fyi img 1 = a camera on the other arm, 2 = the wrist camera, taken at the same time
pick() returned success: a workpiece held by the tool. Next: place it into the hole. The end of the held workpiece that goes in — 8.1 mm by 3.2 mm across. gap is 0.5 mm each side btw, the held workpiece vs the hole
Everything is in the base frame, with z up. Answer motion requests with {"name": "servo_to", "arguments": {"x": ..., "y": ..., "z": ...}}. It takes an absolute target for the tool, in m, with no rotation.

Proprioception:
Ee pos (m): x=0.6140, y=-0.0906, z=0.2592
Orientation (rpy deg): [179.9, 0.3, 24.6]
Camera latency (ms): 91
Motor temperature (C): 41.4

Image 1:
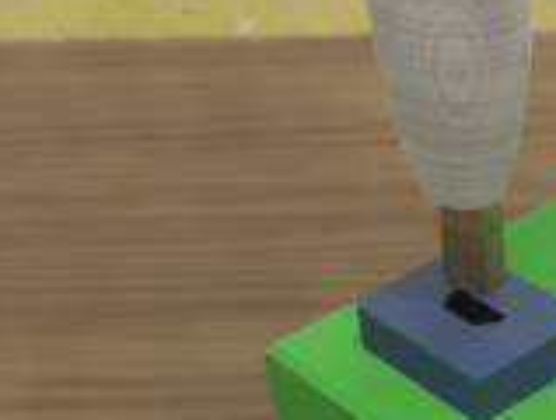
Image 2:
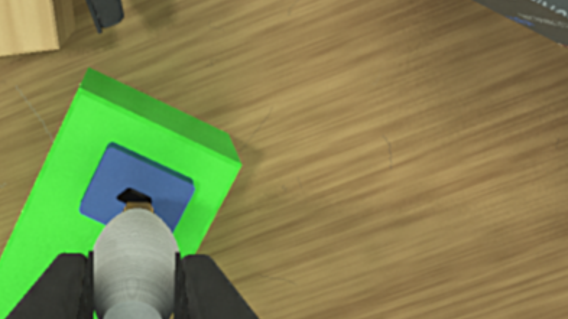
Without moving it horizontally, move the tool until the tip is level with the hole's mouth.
{"name": "servo_to", "arguments": {"x": 0.6140, "y": -0.0906, "z": 0.2568}}
